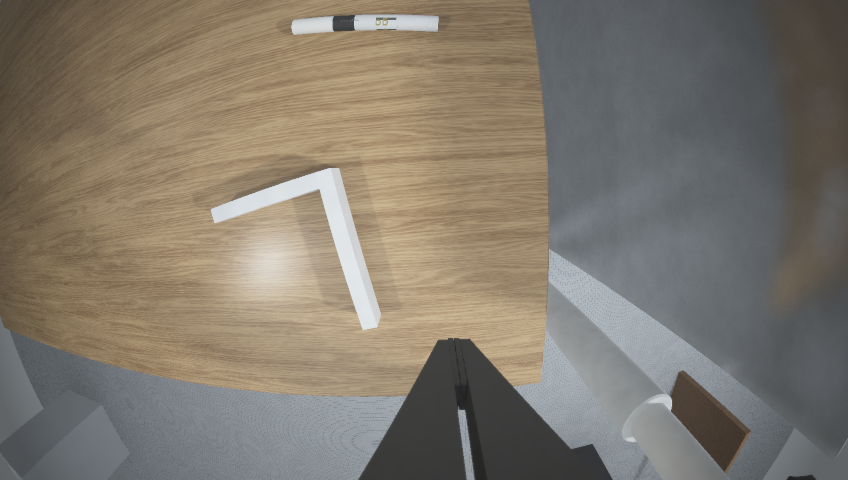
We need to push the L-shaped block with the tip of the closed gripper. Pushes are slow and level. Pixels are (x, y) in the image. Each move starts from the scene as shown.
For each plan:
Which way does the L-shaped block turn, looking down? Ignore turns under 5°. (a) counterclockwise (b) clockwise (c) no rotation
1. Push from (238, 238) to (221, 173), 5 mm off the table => b
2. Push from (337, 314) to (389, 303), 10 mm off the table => a
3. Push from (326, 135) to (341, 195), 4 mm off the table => b
